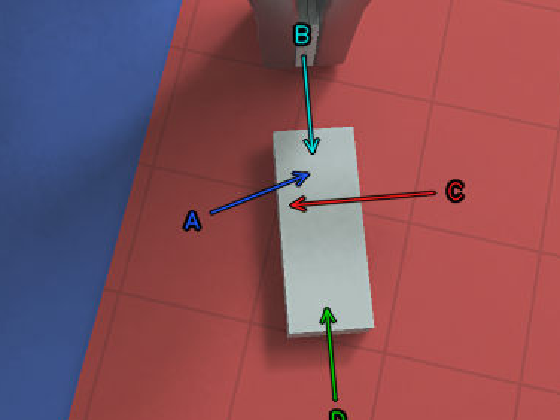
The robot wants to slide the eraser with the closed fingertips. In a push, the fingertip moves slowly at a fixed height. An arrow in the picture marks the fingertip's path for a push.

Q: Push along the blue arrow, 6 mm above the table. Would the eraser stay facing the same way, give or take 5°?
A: No
